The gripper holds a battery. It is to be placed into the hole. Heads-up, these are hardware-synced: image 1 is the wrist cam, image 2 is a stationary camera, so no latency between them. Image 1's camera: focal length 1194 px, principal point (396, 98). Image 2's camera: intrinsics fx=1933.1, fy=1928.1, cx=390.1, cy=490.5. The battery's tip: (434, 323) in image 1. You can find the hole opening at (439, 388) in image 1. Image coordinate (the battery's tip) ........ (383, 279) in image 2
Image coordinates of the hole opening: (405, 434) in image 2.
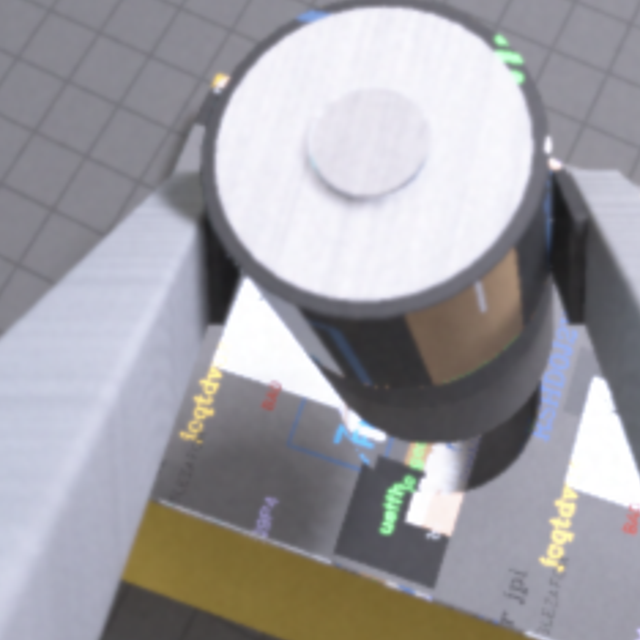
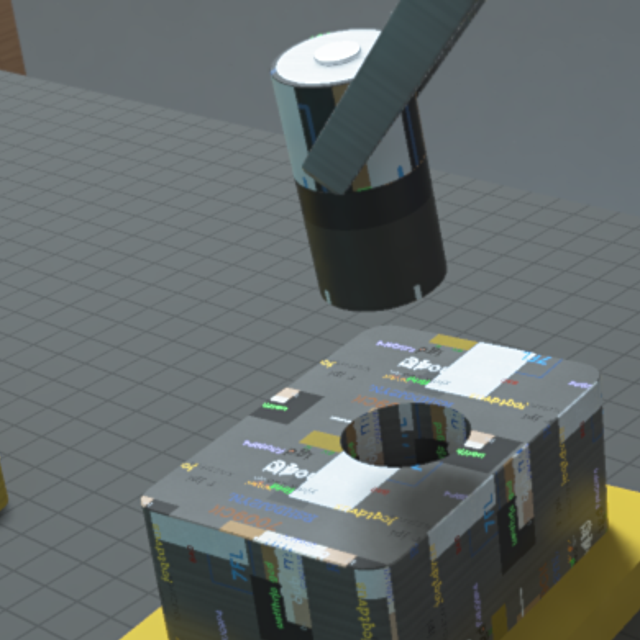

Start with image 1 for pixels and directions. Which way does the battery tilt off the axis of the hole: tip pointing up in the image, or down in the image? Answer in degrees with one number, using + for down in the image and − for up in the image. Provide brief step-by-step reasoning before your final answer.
Tip at (434, 323)
50 mm back along its center line: (387, 189)
If it were straight, that would be at (434, 211)
The difference has a component of 23.5 px up in the image
At about 9.44 px/mm, that's 23.5 / 9.44 = 2.5 mm
Its top leans asin(2.5 / 50) = 3° that way, so its tip points down in the image
So: 3
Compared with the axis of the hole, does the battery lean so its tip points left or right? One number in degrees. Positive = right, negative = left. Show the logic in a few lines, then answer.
Tip at (434, 323)
50 mm back along its center line: (387, 189)
If it were straight, that would be at (434, 211)
The difference has a component of 47.1 px left
At about 9.92 px/mm, that's 47.1 / 9.92 = 4.7 mm
Its top leans asin(4.7 / 50) = 5° that way, so its tip points right
So: 5
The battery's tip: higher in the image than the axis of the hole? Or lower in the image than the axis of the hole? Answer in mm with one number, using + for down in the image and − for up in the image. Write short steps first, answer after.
Tip at (434, 323), hole at (439, 388)
Gap along the axis ≈ 45.8 mm
Pushed straight in, it lands at (434, 382)
Its miss has a component of 5.6 px up in the image
Scale that way ≈ 5.83 px/mm
Offset = 5.6 / 5.83 = 1.0 mm
So: -1.0
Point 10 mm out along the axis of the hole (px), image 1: (439, 377)
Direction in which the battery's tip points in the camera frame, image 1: [0.12, 0.44, 0.89]
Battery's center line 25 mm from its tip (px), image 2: (365, 191)
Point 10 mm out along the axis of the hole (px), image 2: (401, 401)
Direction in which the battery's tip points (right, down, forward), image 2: [0.17, 0.80, 0.57]
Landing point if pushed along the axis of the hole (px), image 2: (401, 435)
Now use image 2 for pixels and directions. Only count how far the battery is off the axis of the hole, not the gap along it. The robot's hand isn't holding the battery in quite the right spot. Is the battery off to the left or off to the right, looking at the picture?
It's off to the left.
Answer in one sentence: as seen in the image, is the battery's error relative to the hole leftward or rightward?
Its error is leftward.
